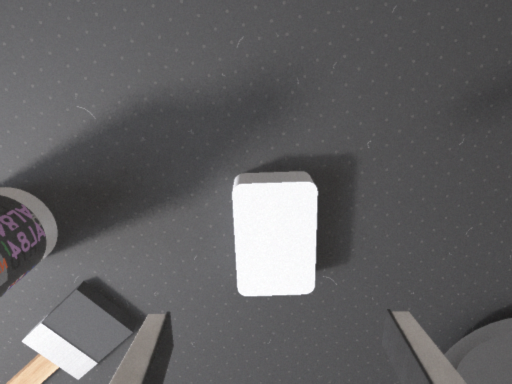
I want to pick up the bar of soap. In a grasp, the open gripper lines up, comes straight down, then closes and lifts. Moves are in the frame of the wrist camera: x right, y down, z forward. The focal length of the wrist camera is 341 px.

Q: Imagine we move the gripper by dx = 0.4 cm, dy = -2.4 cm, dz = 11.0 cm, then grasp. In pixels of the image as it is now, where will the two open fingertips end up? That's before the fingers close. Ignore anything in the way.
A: (215, 234) and (332, 233)

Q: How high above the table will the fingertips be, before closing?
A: 1.6 cm

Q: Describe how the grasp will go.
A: It's held firmly, and lifts cleanly.

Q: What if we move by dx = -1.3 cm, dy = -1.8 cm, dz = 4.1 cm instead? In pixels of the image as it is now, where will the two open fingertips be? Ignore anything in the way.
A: (167, 262) and (330, 261)

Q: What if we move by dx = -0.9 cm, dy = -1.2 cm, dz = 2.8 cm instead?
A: (167, 280) and (342, 278)

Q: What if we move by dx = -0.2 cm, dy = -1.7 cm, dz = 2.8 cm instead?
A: (181, 270) and (357, 268)

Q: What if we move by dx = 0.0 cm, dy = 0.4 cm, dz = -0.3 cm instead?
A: (170, 343) and (387, 340)

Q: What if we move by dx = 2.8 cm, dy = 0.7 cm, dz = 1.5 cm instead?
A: (244, 330) and (435, 328)

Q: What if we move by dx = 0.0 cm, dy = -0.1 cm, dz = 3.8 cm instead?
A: (190, 297) and (355, 295)

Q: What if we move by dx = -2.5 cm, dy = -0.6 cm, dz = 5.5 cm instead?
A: (152, 277) and (302, 276)
